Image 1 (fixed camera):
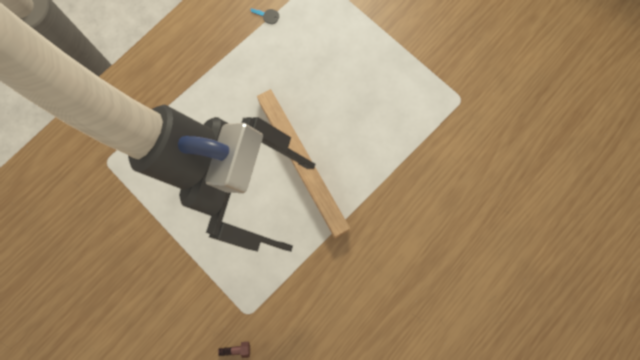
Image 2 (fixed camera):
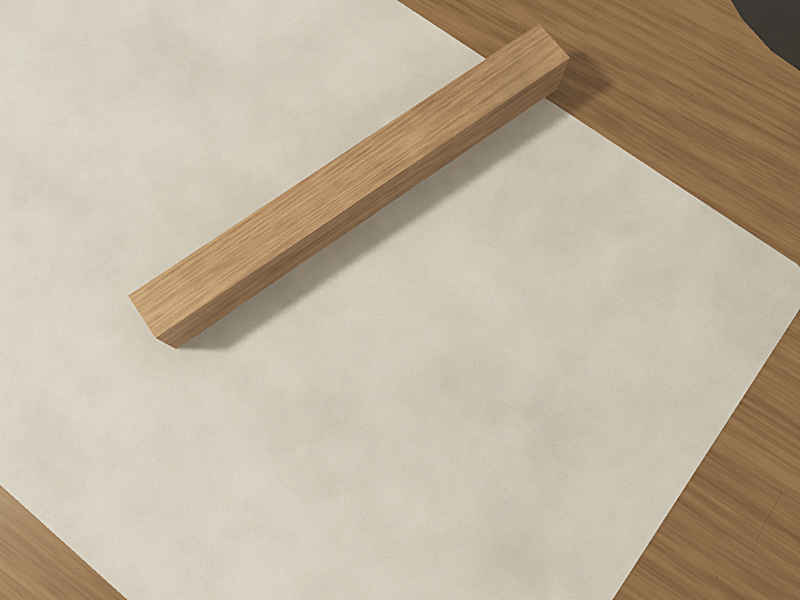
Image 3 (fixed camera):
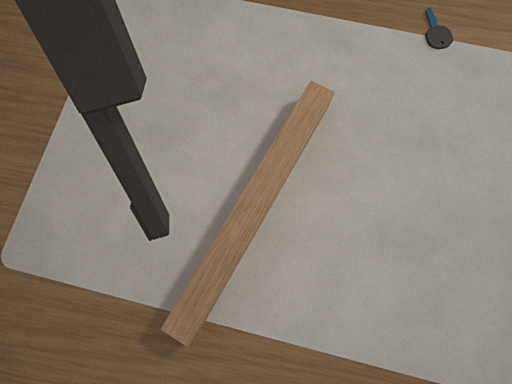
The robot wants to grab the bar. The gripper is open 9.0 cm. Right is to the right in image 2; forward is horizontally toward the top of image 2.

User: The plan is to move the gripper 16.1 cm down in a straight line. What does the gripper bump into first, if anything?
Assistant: The bar
